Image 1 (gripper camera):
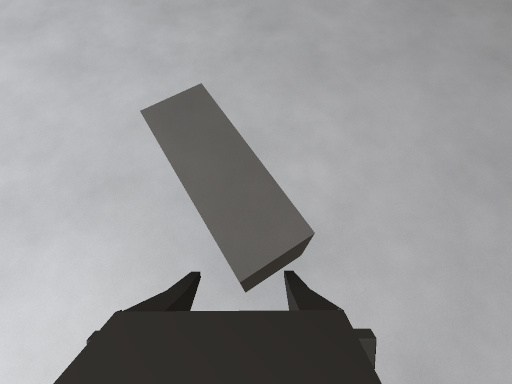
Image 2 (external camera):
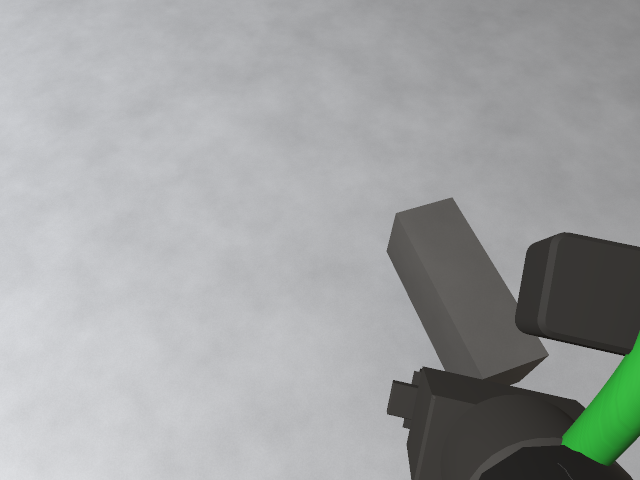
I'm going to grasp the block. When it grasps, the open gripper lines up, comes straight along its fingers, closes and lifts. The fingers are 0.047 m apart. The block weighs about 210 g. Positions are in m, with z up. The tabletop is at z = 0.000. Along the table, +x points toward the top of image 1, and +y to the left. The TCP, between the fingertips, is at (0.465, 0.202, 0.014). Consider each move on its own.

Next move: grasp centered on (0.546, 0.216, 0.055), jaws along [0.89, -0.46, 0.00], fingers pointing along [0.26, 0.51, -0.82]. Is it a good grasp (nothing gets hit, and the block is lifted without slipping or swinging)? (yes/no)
no

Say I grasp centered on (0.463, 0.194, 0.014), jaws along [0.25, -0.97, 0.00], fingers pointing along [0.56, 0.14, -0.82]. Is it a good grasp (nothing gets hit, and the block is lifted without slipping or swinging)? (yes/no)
no

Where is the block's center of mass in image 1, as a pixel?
(222, 185)
